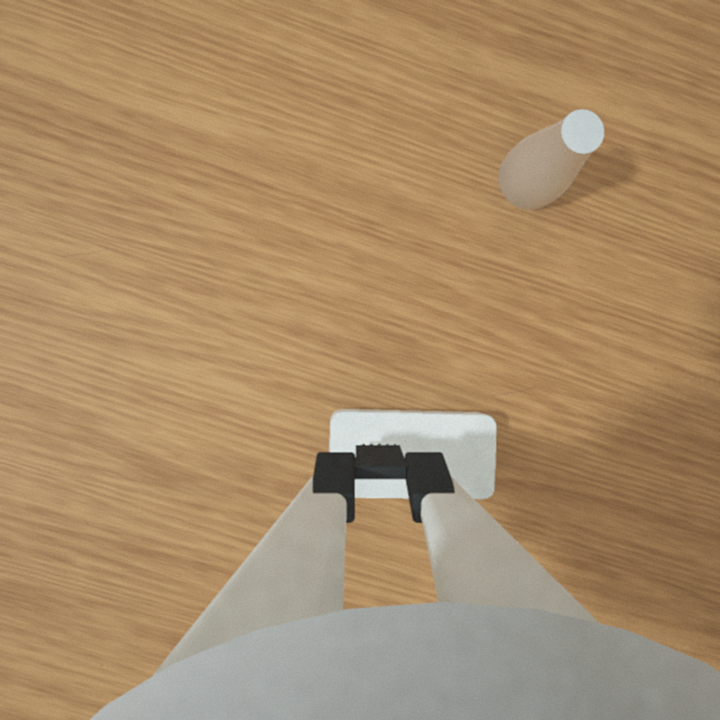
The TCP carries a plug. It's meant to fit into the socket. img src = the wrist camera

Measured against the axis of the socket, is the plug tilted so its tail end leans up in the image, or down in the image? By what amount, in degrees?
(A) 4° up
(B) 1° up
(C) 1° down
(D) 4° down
D
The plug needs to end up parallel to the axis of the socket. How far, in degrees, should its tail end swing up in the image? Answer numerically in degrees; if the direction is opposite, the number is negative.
4
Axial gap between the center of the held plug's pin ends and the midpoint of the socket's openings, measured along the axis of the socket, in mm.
Can't tell exactly when looking along the axis: probably 0 to 19 mm. A look from the side would settle it.
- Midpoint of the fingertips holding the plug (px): (379, 464)
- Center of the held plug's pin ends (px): (376, 445)
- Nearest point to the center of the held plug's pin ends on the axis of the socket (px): (381, 447)
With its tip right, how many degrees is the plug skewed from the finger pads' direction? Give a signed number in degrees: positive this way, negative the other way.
0
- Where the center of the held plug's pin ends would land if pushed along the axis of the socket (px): (375, 443)
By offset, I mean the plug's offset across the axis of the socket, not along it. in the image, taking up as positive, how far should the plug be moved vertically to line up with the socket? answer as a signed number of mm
-0.7 mm
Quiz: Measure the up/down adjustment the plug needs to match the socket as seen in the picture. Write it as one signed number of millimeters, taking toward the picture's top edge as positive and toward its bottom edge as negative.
-0.7 mm
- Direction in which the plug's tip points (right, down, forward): [0.00, -0.07, 1.00]
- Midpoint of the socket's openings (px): (379, 445)
